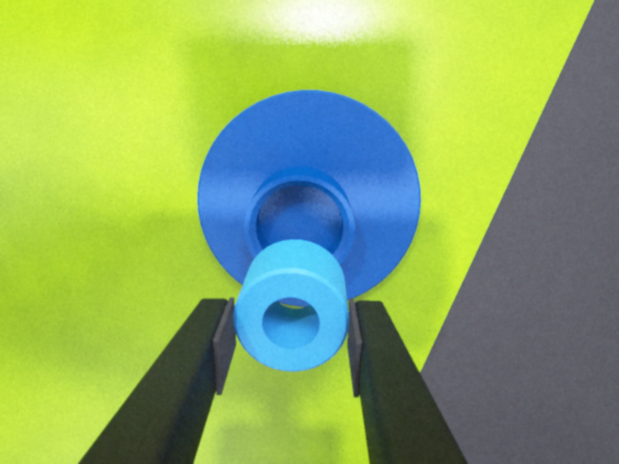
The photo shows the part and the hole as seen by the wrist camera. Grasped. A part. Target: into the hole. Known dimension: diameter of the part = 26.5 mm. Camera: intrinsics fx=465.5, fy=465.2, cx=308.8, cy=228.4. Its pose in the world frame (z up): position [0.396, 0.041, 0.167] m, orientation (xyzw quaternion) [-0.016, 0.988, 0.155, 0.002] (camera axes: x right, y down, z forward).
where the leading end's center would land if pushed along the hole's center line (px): (298,246)
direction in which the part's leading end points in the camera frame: [0.02, -0.31, 0.95]
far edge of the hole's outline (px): (295,270)
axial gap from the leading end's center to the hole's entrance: 31.1 mm
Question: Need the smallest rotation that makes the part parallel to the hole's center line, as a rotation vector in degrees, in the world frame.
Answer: [0, -1, 0]
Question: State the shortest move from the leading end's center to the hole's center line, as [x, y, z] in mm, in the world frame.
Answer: [0.0, -5.8, 0.0]
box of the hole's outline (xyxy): [255, 186, 343, 270]
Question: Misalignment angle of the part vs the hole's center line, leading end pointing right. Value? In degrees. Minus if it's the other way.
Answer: 1
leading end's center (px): (295,286)
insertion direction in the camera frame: [0.01, -0.31, 0.95]
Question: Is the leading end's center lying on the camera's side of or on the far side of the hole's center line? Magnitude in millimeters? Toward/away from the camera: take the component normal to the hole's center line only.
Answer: far side, 5.7 mm
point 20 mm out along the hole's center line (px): (297,251)
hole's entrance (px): (299,230)
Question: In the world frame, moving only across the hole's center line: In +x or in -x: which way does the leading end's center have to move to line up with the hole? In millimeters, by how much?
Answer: 0.0 mm
